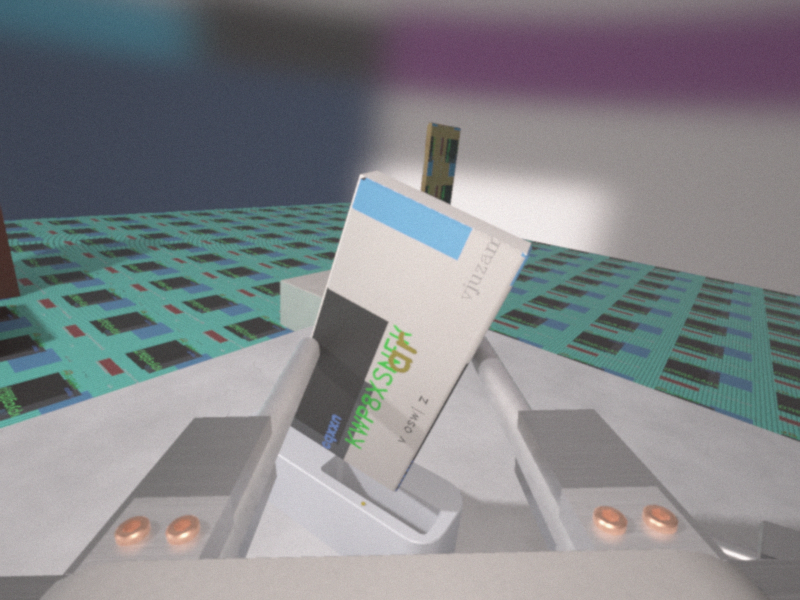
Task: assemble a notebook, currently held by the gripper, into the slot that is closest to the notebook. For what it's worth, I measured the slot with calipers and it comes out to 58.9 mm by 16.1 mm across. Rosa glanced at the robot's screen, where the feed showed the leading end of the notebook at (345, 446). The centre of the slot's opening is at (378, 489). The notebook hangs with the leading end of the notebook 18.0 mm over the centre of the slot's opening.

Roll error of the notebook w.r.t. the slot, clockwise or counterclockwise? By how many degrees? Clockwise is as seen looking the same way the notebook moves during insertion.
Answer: counterclockwise, 13°
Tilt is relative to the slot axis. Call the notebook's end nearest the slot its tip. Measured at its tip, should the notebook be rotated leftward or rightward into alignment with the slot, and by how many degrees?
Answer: Rightward, 14°
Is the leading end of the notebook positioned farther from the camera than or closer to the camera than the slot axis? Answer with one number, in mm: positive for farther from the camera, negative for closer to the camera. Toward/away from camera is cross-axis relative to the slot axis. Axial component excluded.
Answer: +5
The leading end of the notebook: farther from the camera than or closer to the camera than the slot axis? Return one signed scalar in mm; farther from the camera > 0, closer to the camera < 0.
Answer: +5
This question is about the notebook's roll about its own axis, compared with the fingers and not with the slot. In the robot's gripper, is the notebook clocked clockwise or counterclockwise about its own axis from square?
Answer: clockwise
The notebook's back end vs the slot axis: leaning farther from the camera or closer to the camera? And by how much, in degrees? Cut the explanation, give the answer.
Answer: closer, 11°
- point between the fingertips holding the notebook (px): (393, 347)
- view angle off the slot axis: 46°
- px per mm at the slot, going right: 2.2
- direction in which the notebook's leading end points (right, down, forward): [-0.33, 0.81, 0.48]
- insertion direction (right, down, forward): [-0.09, 0.94, 0.33]
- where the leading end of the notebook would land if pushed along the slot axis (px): (344, 478)
